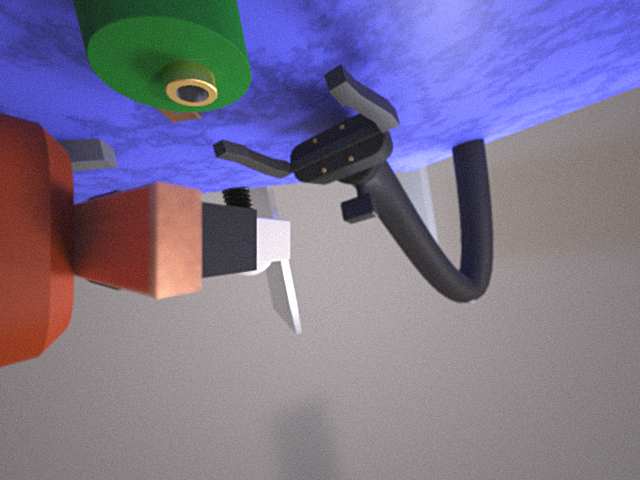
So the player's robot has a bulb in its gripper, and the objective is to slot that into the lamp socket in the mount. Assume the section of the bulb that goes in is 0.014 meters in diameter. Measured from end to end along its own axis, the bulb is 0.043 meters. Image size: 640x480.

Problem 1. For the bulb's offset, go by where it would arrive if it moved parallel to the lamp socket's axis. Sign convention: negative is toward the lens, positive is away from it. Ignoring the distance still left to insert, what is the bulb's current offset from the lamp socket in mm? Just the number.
-7

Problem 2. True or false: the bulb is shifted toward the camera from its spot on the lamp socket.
True
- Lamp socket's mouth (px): (192, 94)
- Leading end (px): (235, 189)
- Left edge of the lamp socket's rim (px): (175, 94)
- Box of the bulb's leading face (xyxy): [221, 186, 249, 192]
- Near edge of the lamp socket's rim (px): (190, 85)
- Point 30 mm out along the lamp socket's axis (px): (205, 154)

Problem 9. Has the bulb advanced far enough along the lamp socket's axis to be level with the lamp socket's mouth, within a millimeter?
No
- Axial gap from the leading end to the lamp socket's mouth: 51 mm
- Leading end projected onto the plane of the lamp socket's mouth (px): (213, 85)
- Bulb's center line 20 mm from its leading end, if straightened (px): (244, 229)
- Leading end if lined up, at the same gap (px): (214, 195)
